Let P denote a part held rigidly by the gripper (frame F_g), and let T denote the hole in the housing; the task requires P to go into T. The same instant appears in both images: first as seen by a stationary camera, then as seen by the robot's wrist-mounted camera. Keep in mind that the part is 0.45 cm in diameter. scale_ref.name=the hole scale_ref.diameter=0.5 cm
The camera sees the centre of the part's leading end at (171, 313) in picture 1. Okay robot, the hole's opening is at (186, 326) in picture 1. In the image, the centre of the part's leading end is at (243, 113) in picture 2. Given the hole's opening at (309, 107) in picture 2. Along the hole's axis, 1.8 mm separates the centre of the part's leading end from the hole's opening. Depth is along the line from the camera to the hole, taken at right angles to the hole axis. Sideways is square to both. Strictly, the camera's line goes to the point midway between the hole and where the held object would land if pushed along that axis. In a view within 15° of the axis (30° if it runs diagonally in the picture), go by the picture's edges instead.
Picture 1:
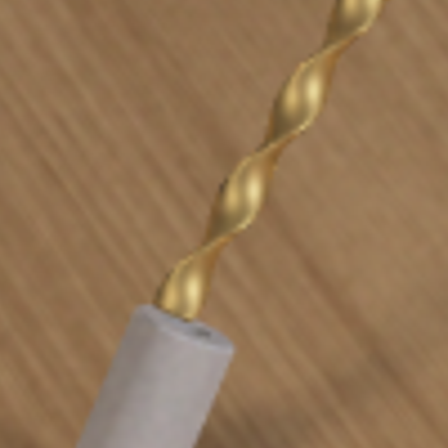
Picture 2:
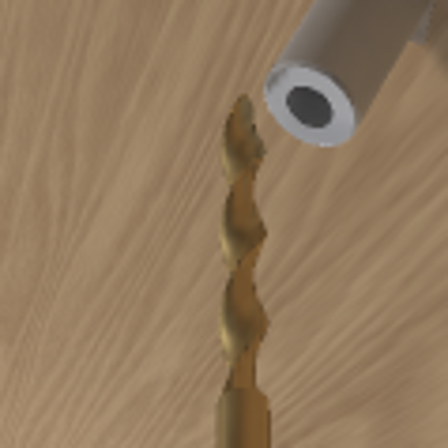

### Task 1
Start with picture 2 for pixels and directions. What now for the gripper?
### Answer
Tilt the part's back end 21° to the left and 15° away from the viewer, pivoting on its leading end. Move the part 5.1 mm to the right and 4.0 mm toward the viewer. Then push it straight in.
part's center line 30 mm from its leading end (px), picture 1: (332, 48)
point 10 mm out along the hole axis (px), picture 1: (227, 229)
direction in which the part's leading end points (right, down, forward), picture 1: [-0.46, 0.84, -0.29]
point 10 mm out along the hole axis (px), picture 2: (266, 177)
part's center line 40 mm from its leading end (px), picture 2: (243, 432)
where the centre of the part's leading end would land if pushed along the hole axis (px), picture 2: (251, 101)
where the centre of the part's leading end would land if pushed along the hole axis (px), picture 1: (163, 330)

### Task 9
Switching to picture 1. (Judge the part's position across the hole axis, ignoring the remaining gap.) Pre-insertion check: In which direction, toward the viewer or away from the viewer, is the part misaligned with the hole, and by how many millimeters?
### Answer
Toward the viewer, 6.2 mm

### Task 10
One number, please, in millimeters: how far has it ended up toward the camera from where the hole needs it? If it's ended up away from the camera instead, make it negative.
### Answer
+6.2 mm
